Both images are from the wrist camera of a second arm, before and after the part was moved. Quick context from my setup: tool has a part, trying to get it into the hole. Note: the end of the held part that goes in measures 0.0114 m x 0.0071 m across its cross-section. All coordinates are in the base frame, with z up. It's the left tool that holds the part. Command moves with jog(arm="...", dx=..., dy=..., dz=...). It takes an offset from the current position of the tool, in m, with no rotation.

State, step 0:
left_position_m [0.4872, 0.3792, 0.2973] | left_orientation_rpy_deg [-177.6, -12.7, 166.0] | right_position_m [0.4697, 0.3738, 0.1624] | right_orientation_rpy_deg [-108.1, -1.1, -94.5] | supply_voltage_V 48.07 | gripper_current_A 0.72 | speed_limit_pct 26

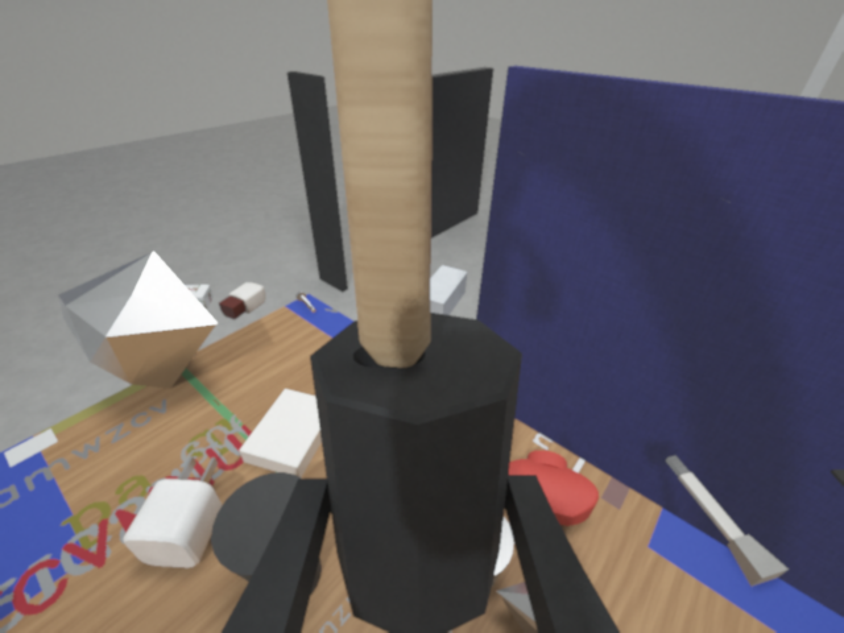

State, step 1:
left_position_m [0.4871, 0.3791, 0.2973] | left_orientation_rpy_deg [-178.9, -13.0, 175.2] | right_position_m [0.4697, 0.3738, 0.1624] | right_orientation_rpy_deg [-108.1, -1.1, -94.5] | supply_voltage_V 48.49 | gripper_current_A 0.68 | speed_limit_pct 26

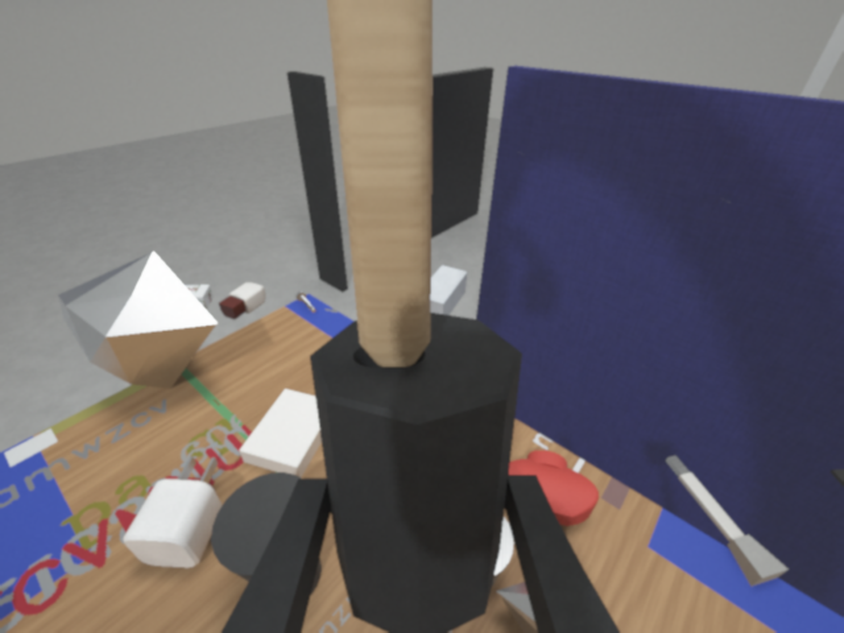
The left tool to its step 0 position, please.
jog(arm="left", dx=0.0001, dy=0.0001, dz=0.0000)

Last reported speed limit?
26%
